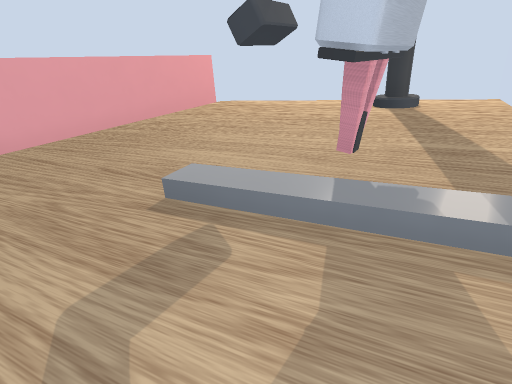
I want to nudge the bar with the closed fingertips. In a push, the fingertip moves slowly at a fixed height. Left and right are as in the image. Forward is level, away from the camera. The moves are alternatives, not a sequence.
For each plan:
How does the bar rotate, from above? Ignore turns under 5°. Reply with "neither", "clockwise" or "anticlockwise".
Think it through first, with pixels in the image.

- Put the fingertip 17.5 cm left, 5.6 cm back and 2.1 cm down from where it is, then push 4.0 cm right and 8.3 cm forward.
Center of mass: (308, 197)
Path: (126, 211) to (200, 171)
Looking along the push, its line passes 11.7 cm left of the center of mass.
Pushing on the left turns it clockwise.
Answer: clockwise

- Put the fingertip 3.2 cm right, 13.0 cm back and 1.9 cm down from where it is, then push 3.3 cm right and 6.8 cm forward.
Center of mass: (308, 197)
Path: (485, 253) to (465, 194)
Looking along the push, its line passes 10.1 cm right of the center of mass.
Pushing on the right turns it counterclockwise.
Answer: anticlockwise

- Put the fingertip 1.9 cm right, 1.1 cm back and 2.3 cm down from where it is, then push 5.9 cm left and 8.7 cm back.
Center of mass: (308, 197)
Path: (371, 177) to (323, 234)
Looking along the push, its line passes 2.8 cm left of the center of mass.
Pushing on the left turns it clockwise.
Answer: clockwise

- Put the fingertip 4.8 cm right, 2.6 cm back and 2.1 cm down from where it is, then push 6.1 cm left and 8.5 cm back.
Center of mass: (308, 197)
Path: (414, 179) to (376, 240)
Looking along the push, its line passes 5.8 cm left of the center of mass.
Pushing on the left turns it clockwise.
Answer: clockwise

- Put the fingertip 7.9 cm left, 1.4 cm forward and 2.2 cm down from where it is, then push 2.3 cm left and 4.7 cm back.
Center of mass: (308, 197)
Path: (257, 173) to (228, 195)
Looking along the push, its line passes 6.2 cm right of the center of mass.
Pushing on the right turns it counterclockwise.
Answer: anticlockwise

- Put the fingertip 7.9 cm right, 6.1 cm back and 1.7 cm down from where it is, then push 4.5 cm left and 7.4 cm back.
Center of mass: (308, 197)
Path: (485, 188) to (498, 254)
Looking along the push, its line passes 10.9 cm left of the center of mass.
Pushing on the left turns it clockwise.
Answer: clockwise

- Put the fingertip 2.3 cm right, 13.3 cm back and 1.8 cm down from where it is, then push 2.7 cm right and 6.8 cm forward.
Center of mass: (308, 197)
Path: (471, 256) to (445, 196)
Looking along the push, its line passes 9.0 cm right of the center of mass.
Pushing on the right turns it counterclockwise.
Answer: anticlockwise
